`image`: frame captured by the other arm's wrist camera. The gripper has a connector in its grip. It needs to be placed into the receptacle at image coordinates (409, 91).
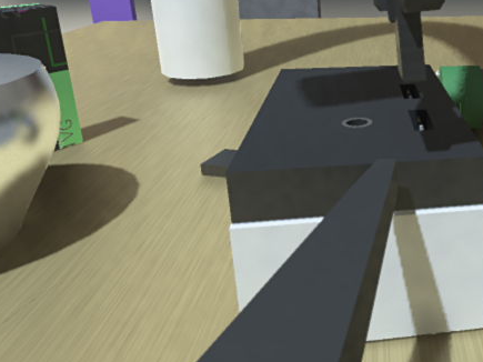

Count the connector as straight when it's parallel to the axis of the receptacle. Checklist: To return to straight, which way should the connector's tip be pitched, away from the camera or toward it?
The tip should be pitched 5.0° away from the camera.
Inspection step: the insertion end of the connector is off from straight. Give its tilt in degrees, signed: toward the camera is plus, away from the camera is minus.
5.0°
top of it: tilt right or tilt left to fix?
right
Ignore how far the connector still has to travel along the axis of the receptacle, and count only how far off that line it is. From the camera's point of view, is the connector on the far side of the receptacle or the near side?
The near side
